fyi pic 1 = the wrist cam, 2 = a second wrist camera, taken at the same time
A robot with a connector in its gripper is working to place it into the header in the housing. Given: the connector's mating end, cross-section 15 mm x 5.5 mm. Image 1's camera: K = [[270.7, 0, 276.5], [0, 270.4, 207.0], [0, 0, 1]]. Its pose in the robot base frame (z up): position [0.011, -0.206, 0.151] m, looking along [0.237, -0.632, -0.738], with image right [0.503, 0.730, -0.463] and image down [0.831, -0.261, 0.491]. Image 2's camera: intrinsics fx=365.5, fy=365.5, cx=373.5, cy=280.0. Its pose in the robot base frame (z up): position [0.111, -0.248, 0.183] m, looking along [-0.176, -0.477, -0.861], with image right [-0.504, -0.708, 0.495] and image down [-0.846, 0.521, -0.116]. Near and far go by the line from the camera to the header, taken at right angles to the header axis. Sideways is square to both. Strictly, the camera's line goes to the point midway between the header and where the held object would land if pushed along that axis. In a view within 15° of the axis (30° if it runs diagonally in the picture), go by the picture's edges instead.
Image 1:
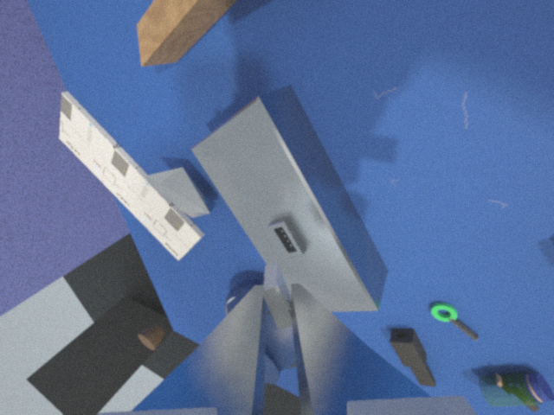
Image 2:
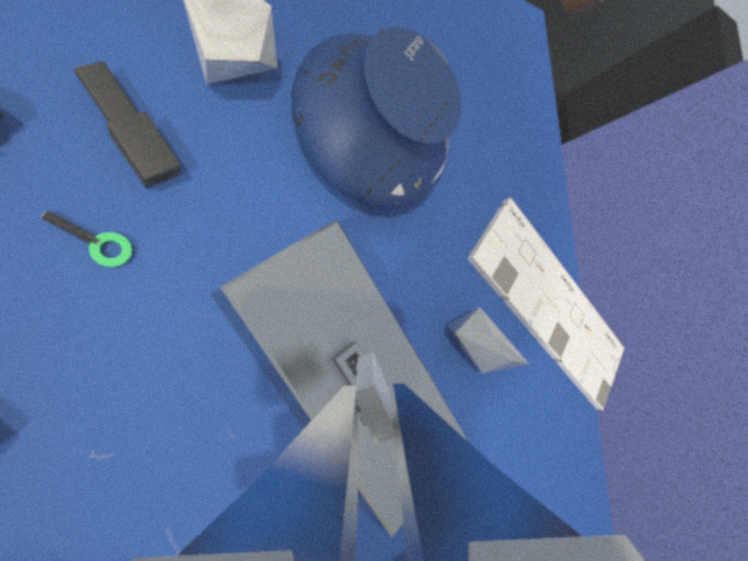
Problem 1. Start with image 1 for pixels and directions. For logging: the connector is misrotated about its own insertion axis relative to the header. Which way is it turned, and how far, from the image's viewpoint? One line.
clockwise 8 degrees

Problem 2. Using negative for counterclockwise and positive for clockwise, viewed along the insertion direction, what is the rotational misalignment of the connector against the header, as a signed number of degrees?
+8°

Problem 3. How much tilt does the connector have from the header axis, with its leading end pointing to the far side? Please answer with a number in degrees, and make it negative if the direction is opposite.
32

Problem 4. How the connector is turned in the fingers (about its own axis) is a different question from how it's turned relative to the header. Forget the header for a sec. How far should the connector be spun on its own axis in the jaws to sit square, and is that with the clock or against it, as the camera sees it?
19 degrees with the clock

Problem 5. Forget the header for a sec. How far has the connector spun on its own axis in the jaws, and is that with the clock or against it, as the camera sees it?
19 degrees against the clock
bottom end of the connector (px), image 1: x=277, y=278
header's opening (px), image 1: x=285, y=240
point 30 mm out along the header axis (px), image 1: x=253, y=281
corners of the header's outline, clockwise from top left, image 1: x=273, y=229, x=282, y=226, x=297, y=251, x=288, y=253
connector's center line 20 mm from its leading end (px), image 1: x=278, y=304
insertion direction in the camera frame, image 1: [0.46, -0.49, 0.74]
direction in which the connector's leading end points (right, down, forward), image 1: [-0.02, -0.23, 0.97]
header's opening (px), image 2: x=360, y=372
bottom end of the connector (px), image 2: x=373, y=374
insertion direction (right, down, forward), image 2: [-0.49, 0.12, 0.86]
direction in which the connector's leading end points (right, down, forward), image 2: [-0.02, -0.23, 0.97]
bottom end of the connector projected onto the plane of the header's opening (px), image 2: x=344, y=368
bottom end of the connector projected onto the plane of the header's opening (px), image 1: x=297, y=247

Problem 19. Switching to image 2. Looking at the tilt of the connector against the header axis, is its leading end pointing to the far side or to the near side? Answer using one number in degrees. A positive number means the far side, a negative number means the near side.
23

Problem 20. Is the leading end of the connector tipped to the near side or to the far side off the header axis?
far side
